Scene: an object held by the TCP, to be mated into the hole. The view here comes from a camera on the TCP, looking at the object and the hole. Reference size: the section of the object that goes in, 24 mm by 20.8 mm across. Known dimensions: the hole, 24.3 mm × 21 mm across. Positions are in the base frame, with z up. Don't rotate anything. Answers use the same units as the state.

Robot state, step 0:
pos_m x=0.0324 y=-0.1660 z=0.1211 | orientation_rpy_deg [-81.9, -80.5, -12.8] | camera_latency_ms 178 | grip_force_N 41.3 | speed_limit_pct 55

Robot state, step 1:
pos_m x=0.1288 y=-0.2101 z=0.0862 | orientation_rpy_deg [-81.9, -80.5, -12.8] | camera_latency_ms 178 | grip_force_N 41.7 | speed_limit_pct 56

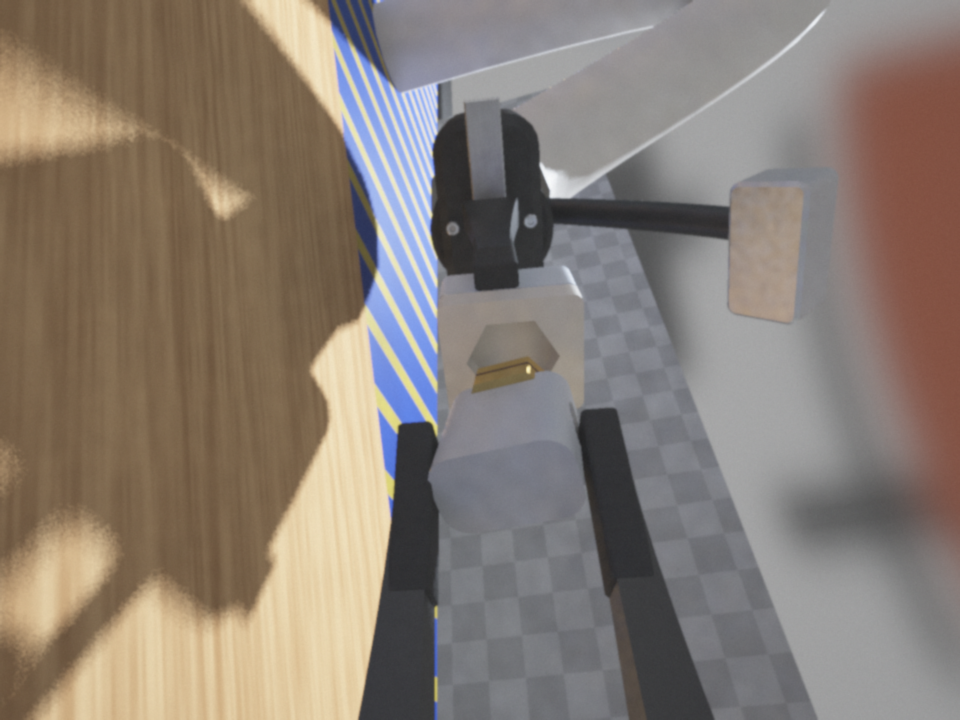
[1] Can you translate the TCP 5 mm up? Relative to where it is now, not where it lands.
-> x=0.0000 y=0.0000 z=0.0050
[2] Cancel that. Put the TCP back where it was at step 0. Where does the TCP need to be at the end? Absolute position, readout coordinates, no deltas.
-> x=0.0324 y=-0.1660 z=0.1211
